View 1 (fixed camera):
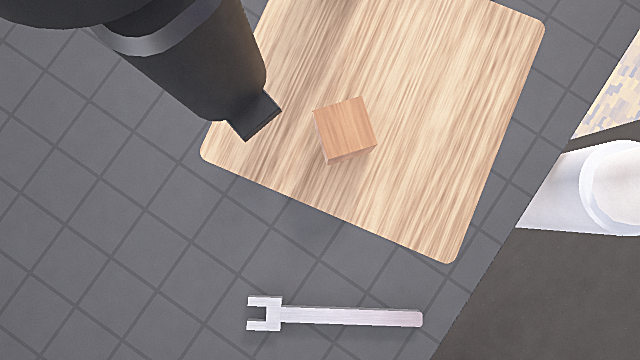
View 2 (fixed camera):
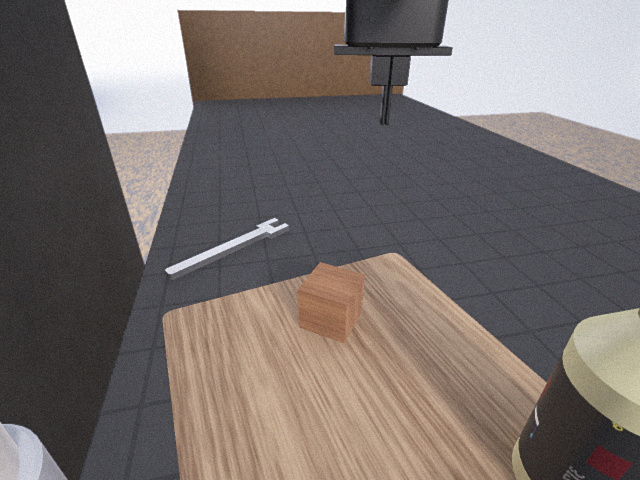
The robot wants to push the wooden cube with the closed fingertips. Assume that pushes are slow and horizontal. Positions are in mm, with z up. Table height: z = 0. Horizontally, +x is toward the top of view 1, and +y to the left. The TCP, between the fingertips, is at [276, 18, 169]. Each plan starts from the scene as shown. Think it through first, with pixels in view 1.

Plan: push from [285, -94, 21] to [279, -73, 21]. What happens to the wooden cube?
Center of mass: [343, 132]
Path: [386, 131] to [364, 138]
Looking along the push, its line passes 11 mm left of the center of mass.
Pushing on the left turns it clockwise.
Answer: It slides, and turns clockwise by about 10° (seen from above).

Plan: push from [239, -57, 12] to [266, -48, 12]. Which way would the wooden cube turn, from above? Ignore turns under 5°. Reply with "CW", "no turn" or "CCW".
Center of mass: [343, 132]
Path: [346, 181] to [337, 153]
Looking along the push, its line passes 10 mm left of the center of mass.
Pushing on the left turns it clockwise.
Answer: CW

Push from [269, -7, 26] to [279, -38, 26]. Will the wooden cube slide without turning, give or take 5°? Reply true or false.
Center of mass: [343, 132]
Path: [293, 147] to [327, 137]
The line of the push goes through the center of mass.
That leaves almost no lever to turn it.
Answer: true

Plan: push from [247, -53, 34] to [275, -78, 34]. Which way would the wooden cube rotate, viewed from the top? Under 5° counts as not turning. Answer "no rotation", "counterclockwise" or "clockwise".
Center of mass: [343, 132]
Path: [343, 170] to [371, 139]
Looking along the push, its line passes 24 mm right of the center of mass.
Pushing on the right turns it counterclockwise.
Answer: counterclockwise
